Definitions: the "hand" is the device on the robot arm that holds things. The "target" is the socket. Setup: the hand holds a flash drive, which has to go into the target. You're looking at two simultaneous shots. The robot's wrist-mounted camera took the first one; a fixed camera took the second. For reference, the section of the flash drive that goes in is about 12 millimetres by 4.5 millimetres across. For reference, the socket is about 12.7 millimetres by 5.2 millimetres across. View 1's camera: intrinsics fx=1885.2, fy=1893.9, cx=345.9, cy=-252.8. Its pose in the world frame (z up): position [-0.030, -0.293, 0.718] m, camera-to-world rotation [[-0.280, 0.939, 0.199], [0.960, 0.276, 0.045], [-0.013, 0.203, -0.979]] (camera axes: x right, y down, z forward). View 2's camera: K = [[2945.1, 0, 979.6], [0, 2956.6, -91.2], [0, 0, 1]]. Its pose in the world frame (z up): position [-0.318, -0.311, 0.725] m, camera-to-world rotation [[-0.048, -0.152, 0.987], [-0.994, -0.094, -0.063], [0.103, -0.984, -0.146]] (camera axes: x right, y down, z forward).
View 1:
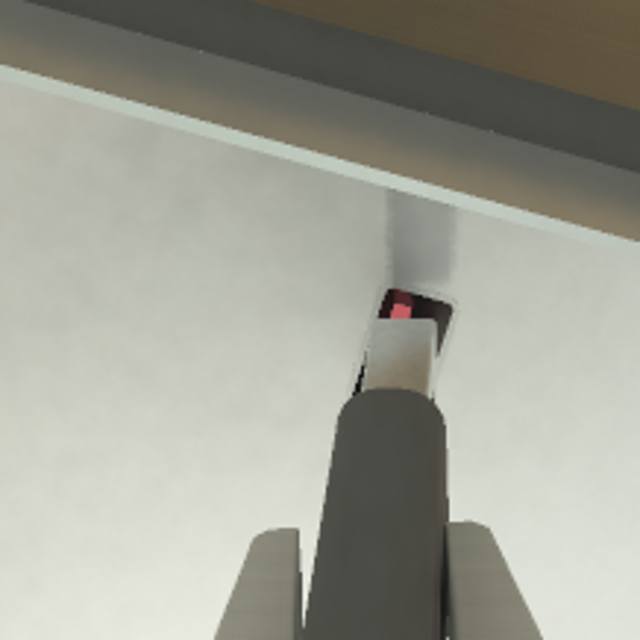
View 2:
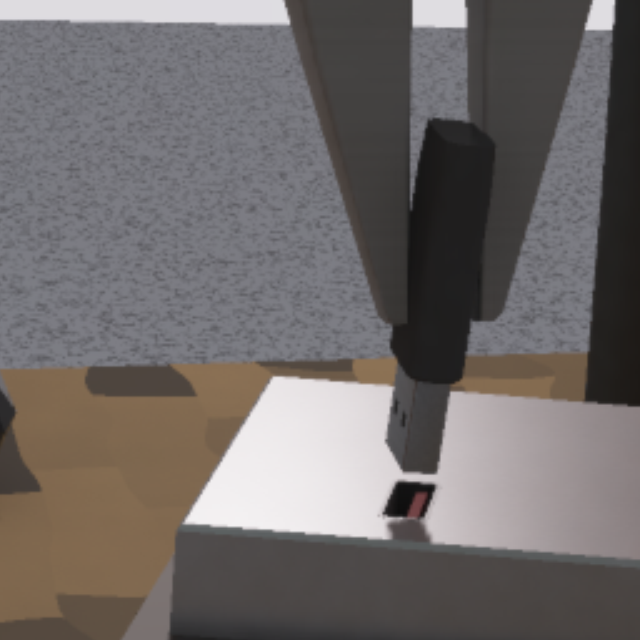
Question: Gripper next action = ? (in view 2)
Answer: Tilt the flash drive's tail end 4° left and 3° towards the camera, pivoting on its tip. Twist it 18° clockwise, as seen from its tail end. Shift the flash drive 1.8 mm away from the camera. Then guide it straight in.
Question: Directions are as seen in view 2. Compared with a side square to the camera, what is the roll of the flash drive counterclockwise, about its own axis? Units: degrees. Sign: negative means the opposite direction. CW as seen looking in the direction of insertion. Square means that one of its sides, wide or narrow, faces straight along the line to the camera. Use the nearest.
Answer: 13
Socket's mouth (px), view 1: (396, 370)
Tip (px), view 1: (406, 393)
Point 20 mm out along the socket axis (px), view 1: (401, 535)
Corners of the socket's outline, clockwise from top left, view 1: (387, 285), (455, 304), (406, 454), (339, 436)
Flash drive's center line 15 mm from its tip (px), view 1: (391, 527)
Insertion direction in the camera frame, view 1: [0.01, -0.20, 0.98]
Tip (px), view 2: (410, 458)
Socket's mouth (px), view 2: (409, 499)
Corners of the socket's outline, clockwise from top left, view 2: (396, 480), (437, 484), (423, 519), (381, 516)
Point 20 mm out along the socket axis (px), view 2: (421, 346)
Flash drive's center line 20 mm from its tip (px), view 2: (434, 303)
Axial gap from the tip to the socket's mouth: 6.0 mm
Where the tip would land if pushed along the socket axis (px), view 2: (407, 505)
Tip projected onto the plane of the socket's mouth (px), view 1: (404, 349)
